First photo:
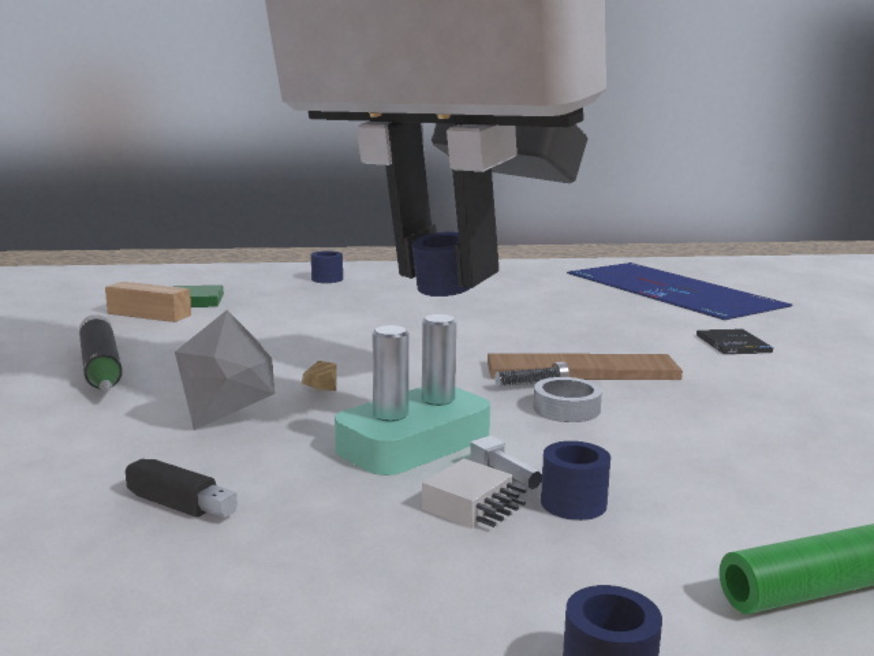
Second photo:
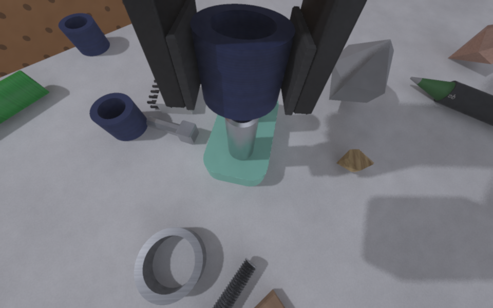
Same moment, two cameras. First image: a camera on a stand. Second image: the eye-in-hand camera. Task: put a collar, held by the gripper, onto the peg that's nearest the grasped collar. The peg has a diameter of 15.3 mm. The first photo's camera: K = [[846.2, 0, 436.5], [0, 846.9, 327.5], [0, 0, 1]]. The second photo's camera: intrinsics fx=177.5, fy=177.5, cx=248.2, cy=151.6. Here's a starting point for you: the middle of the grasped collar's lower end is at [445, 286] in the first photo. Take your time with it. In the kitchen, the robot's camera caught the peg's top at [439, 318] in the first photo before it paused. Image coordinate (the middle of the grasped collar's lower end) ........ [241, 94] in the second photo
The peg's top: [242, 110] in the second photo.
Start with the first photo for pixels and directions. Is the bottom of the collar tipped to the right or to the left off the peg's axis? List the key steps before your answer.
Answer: Bottom at [445, 286]
20 mm back along its center line: [441, 242]
If it were straight, that would be at [446, 240]
The difference has a component of 5.2 px to the left
At about 2.33 px/mm, that's 5.2 / 2.33 = 2.2 mm
Its top leans asin(2.2 / 20) = 6° that way, so its bottom points to the right
=> right

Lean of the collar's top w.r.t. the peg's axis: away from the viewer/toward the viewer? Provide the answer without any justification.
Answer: toward

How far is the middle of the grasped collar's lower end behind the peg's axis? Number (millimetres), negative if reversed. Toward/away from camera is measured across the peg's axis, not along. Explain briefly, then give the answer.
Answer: The first photo: bottom at [445, 286], peg at [439, 318]
The second photo: bottom at [241, 94], peg at [242, 110]
Let g be the gap along the axis, d the offset away from the first photo's camera, and s the offset to the right in the first photo
s ≈ 2.6 mm
In the first photo it looks 14.0 mm out along the axis: 0.96 g + 0.27 d = 14.0
In the second photo it looks 5.4 mm out along the axis: 0.6 g - 0.65 d - 0.46 s = 5.4
Solving: g = 13.8 mm, d = 2.6 mm
=> 2.6
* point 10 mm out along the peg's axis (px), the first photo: [439, 296]
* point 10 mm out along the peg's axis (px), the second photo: [242, 93]
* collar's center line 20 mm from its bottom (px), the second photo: [243, 26]
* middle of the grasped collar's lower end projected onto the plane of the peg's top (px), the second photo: [240, 117]
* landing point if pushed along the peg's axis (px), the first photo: [445, 316]

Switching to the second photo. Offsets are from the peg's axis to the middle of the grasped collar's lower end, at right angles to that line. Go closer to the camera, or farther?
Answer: Farther.

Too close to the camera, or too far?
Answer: Too close.
